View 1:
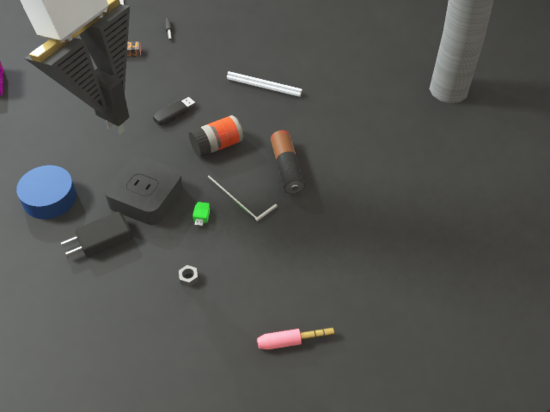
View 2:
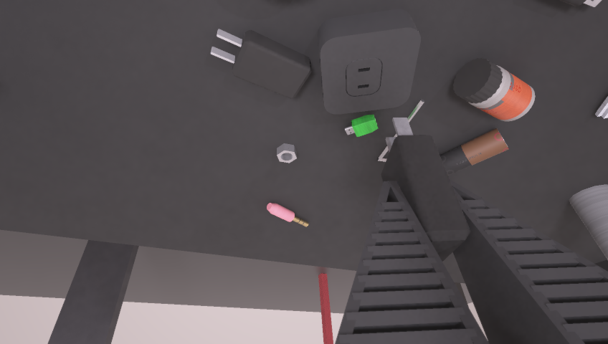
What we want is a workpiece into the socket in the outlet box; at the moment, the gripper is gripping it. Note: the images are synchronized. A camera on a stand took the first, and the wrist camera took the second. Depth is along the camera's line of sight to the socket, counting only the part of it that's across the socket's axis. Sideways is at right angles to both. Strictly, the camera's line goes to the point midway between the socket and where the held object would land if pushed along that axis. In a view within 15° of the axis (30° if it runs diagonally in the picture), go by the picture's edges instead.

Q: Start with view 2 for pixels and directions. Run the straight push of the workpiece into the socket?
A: No. Roll the workpiece 8° anticlockwise, as seen from its tail end. Move the workpiece 8.6 mm to the left and 17.2 mm away from the viewer. Then guide it straight in.
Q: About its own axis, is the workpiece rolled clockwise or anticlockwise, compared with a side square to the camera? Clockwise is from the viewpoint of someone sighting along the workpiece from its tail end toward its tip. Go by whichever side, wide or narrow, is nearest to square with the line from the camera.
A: Clockwise
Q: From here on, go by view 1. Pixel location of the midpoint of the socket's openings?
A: [142, 184]
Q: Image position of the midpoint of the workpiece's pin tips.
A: [116, 129]
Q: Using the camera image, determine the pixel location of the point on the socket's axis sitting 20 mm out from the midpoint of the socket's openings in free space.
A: [139, 171]
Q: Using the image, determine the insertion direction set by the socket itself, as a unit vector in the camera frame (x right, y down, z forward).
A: [-0.02, 0.62, 0.78]
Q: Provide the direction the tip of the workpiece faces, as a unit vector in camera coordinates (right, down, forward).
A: [-0.02, 0.62, 0.78]
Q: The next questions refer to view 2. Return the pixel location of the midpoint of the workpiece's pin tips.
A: [395, 128]
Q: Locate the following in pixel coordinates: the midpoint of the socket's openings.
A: [363, 78]
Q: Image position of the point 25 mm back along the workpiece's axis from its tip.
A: [409, 171]
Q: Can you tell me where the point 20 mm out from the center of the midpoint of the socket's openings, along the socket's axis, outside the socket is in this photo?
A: [369, 99]
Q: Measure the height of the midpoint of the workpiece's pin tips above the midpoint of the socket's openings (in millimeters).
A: 63.5
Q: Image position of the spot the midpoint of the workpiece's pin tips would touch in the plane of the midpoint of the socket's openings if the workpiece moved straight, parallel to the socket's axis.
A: [370, 50]
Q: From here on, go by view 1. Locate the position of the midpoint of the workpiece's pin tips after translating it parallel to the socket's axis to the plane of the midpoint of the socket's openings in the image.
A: [127, 176]
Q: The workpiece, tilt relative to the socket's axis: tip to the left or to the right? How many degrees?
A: 0°
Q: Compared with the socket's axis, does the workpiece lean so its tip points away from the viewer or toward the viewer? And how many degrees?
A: 0°
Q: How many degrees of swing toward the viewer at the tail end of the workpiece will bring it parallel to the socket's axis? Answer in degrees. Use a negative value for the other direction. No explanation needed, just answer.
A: 0
